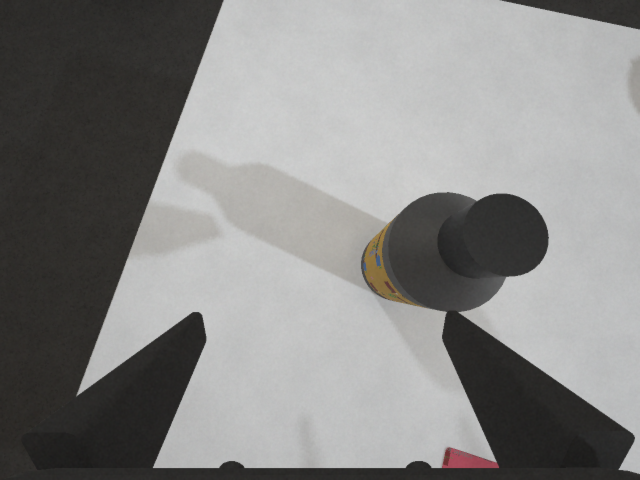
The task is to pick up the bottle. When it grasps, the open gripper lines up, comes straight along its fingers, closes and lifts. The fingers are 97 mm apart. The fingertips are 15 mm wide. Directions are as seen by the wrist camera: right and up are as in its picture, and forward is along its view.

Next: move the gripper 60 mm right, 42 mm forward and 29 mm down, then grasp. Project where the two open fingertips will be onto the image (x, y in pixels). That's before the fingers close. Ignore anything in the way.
(343, 356) and (520, 355)

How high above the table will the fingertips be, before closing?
72 mm

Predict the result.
The fingers miss it, and close on air.
